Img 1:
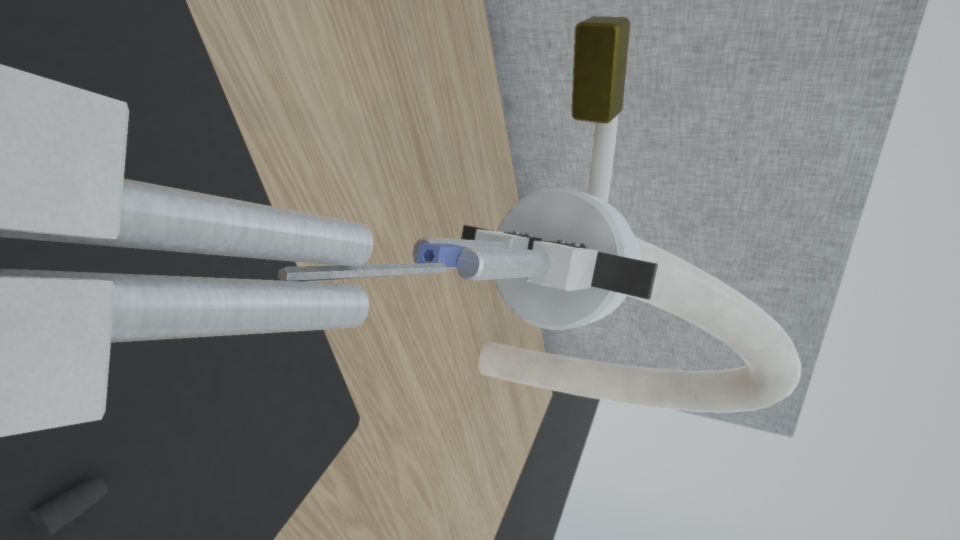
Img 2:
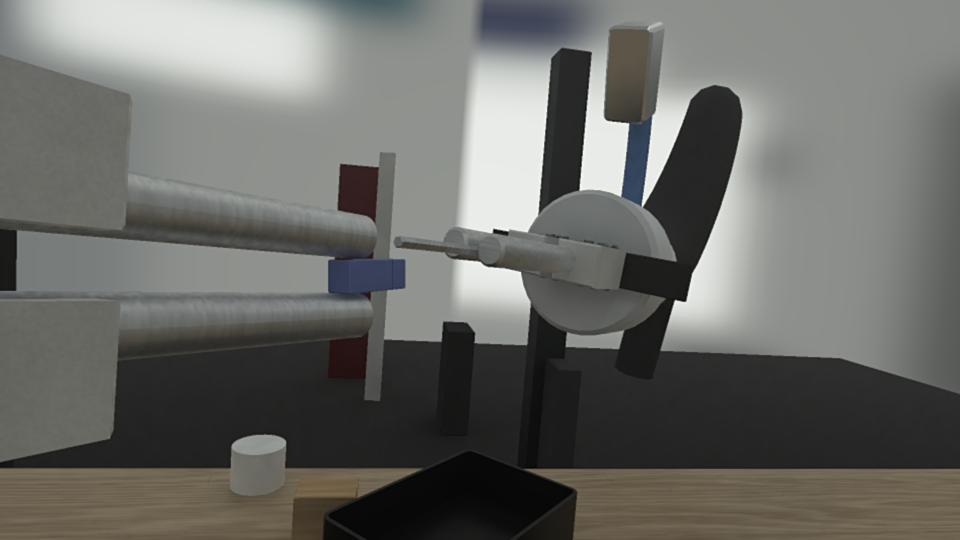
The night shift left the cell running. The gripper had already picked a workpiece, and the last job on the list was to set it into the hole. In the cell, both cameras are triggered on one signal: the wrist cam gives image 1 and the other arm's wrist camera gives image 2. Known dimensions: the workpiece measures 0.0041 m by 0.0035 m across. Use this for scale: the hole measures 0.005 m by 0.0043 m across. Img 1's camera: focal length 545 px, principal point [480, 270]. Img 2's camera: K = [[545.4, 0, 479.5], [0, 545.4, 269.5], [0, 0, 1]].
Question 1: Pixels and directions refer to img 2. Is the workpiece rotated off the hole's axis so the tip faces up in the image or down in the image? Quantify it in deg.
Up, 3.4°
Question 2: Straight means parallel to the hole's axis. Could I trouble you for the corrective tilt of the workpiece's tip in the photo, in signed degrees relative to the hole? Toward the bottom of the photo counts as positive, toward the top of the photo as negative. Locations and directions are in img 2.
+3.4°
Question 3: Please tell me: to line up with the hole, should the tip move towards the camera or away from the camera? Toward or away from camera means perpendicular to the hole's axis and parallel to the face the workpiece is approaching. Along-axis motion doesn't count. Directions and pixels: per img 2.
Towards
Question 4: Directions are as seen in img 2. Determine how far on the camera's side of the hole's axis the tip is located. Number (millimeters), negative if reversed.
-2
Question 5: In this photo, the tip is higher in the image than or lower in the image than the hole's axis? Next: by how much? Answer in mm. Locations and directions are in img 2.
Higher, 10 mm
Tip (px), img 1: [442, 268]
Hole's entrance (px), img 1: [428, 255]
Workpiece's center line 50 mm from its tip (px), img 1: [345, 272]
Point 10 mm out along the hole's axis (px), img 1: [413, 255]
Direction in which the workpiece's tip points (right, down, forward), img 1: [0.48, -0.03, 0.87]
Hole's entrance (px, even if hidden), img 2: [394, 273]
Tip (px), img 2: [397, 241]
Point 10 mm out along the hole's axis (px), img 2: [414, 272]
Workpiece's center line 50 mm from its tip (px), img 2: [475, 251]
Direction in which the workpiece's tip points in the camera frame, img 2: [-0.48, -0.03, -0.88]
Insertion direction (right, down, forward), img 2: [-0.49, 0.03, -0.87]
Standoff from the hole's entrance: 5 mm
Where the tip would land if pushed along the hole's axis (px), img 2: [387, 241]
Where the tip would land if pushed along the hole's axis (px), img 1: [449, 267]
